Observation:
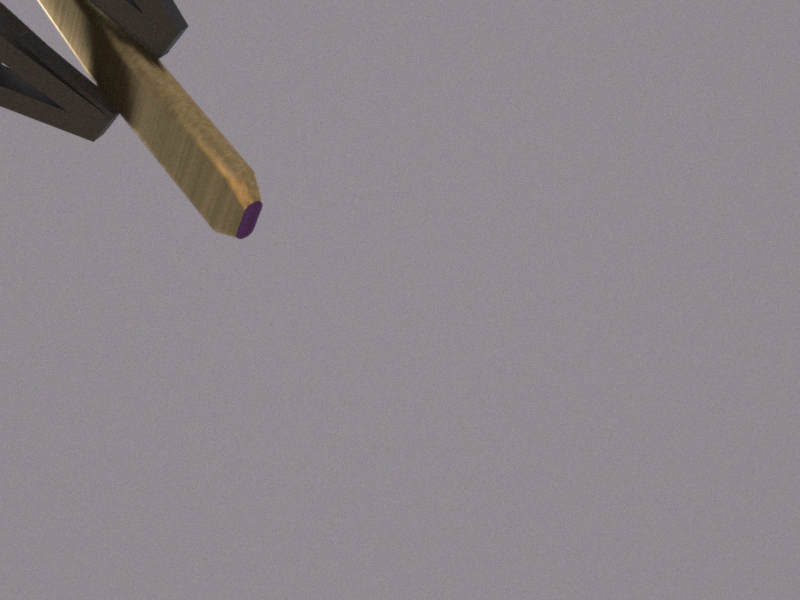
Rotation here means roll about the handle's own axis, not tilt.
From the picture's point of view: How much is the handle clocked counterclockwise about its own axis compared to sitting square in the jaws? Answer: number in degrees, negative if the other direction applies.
26.2

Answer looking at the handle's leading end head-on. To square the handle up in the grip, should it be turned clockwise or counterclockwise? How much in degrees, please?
Clockwise, 26.2 degrees

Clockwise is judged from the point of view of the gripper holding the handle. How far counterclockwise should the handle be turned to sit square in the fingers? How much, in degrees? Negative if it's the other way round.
26.2
